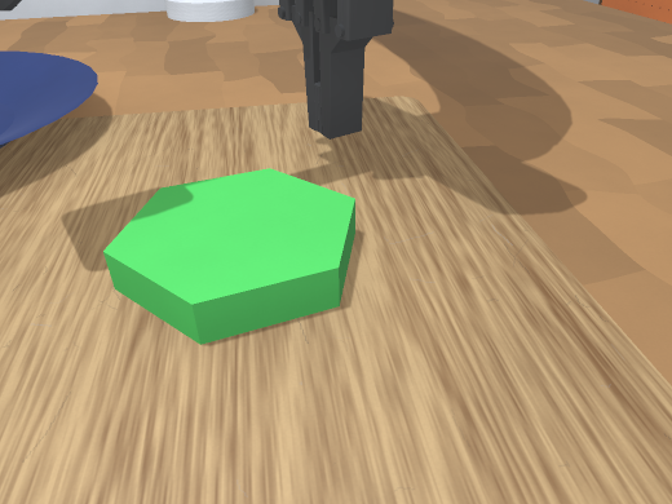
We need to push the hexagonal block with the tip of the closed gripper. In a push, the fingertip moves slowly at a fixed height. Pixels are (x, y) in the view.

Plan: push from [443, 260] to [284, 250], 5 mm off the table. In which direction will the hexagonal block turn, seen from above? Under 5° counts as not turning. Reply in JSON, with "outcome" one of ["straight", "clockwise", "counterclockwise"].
{"outcome": "straight"}
